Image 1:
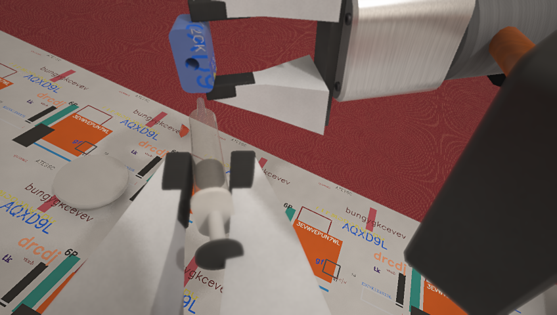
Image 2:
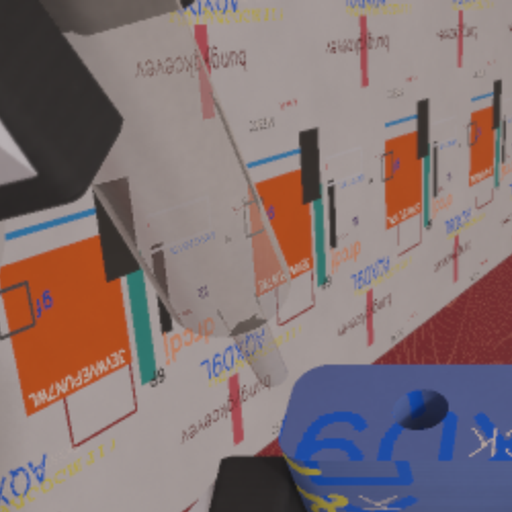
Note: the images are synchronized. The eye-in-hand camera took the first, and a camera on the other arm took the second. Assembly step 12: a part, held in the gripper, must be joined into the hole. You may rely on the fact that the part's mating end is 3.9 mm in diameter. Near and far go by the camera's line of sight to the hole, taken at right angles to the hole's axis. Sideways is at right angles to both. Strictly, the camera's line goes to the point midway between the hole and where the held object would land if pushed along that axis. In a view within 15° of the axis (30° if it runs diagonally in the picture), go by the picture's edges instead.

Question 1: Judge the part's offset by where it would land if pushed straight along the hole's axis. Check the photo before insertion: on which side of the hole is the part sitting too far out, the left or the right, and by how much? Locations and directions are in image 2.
The left, 14.2 mm
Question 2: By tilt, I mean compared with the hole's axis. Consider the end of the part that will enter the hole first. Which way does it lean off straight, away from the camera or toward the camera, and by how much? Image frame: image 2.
Away from the camera, 12.6°
